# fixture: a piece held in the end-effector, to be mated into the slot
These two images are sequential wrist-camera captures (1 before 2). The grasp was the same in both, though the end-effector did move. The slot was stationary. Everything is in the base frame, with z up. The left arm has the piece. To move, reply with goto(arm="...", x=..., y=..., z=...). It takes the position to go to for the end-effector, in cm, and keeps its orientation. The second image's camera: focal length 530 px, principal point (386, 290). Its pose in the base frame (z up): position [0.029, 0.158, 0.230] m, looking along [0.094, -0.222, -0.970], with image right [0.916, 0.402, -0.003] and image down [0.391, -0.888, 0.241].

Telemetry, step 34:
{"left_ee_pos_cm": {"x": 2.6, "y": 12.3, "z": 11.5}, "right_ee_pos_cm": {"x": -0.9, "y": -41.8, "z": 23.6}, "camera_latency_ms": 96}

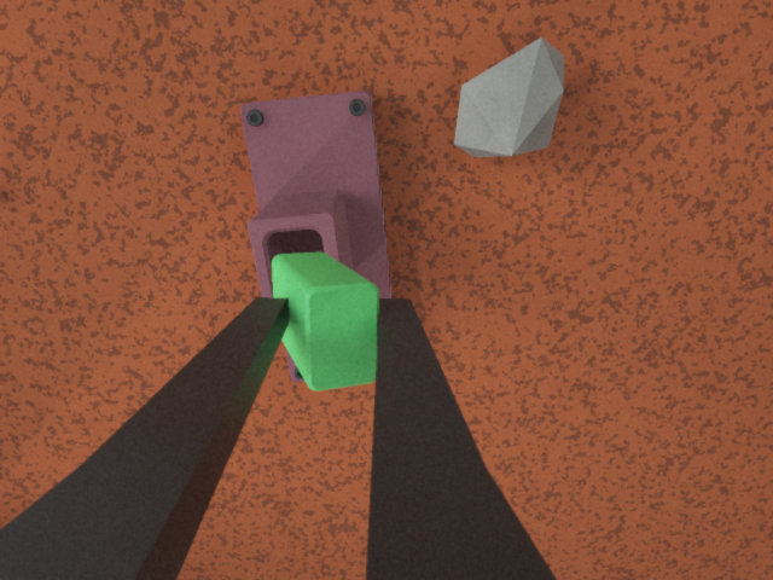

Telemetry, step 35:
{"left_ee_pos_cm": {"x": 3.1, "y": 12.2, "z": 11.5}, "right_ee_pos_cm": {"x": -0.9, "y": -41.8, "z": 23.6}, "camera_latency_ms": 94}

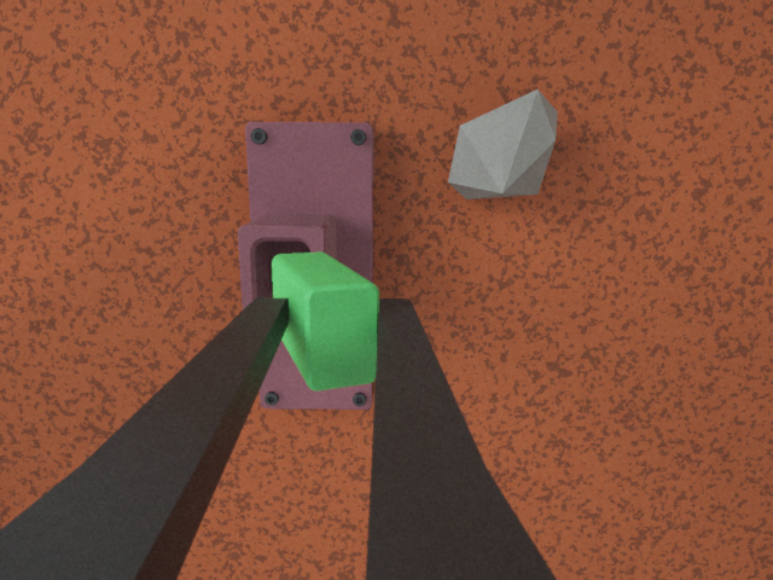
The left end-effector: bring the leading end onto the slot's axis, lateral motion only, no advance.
goto(arm="left", x=2.2, y=11.4, z=11.5)
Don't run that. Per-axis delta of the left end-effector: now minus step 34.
{"x": 0.5, "y": -0.1, "z": 0.0}
